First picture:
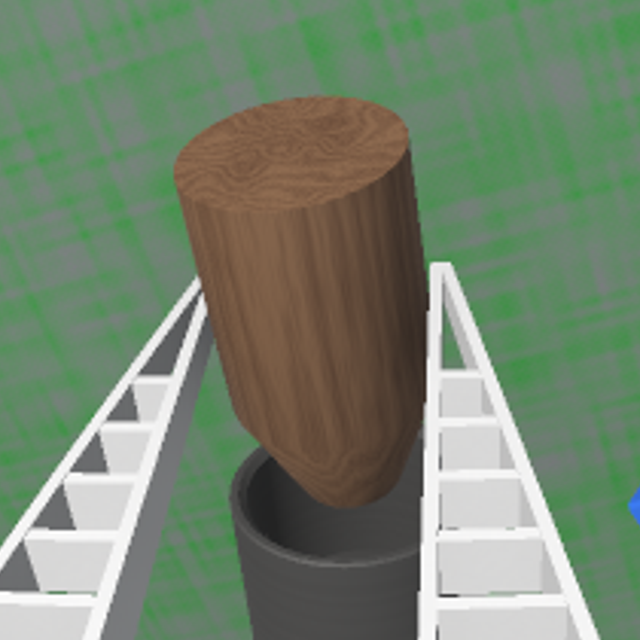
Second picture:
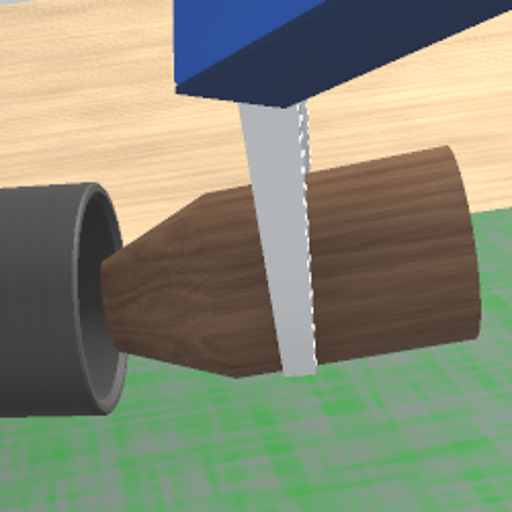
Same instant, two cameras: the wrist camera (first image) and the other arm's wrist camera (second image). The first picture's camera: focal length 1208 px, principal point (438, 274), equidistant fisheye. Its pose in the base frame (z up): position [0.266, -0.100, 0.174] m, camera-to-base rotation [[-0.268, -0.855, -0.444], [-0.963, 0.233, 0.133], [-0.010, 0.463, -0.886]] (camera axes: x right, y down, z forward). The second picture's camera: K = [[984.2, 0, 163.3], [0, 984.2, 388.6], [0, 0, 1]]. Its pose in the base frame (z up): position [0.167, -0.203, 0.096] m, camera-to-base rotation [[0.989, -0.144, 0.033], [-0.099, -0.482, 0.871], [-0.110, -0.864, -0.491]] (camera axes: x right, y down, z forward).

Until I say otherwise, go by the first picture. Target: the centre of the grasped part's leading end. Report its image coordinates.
(352, 471)

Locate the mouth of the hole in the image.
(352, 483)

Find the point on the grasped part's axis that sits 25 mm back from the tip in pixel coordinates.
(326, 339)

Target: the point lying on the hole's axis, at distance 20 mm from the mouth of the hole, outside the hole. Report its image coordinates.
(342, 369)

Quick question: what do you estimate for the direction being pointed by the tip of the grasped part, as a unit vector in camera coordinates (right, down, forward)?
[0.10, 0.82, 0.56]

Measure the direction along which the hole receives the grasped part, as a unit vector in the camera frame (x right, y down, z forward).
[0.03, 0.89, 0.46]

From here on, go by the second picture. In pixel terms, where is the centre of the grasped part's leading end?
(113, 306)

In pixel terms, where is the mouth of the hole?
(105, 299)

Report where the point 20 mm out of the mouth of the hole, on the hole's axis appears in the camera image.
(229, 294)

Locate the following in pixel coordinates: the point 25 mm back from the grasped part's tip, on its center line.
(267, 278)

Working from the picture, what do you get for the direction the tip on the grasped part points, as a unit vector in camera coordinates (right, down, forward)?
[-0.97, 0.16, 0.17]

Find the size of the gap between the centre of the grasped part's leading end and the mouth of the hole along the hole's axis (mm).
1.2

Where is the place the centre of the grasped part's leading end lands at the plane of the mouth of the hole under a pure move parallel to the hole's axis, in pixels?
(106, 306)

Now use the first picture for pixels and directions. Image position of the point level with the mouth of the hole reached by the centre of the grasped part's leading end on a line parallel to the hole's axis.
(353, 478)

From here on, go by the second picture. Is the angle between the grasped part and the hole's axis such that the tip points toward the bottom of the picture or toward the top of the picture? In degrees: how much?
8° down

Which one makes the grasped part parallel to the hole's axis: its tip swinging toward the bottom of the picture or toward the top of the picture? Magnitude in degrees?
8° up

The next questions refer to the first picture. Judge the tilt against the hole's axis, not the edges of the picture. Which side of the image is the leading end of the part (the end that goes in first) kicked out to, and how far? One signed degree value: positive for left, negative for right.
-5°

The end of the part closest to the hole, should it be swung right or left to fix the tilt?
It should be swung left.
